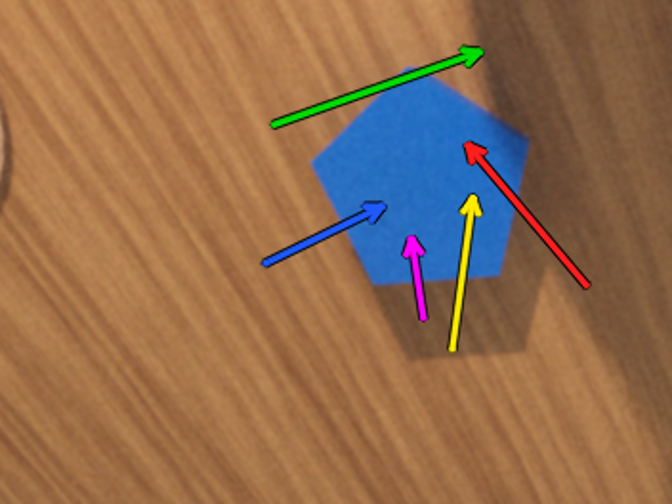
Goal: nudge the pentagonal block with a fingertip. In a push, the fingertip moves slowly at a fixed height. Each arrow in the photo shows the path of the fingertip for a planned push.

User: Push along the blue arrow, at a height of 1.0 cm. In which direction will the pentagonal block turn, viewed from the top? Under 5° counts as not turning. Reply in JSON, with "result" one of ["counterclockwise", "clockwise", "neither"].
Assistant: {"result": "neither"}
